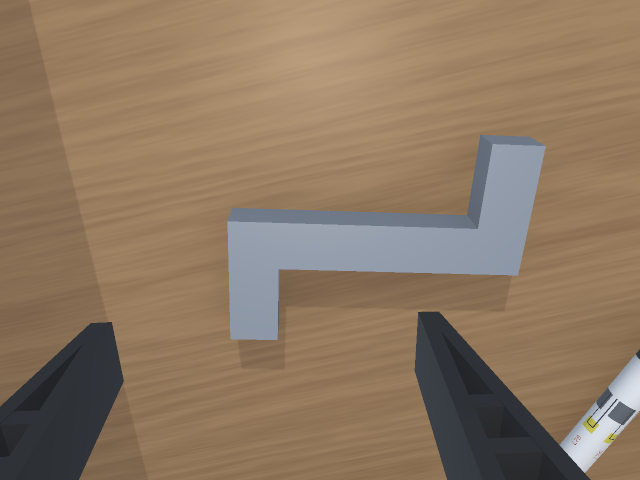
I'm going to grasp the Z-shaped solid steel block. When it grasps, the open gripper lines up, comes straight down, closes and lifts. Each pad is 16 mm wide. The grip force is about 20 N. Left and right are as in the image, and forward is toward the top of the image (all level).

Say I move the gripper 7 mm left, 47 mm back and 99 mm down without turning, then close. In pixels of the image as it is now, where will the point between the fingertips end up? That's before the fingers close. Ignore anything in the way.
(268, 304)

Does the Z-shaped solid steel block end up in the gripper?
Yes.
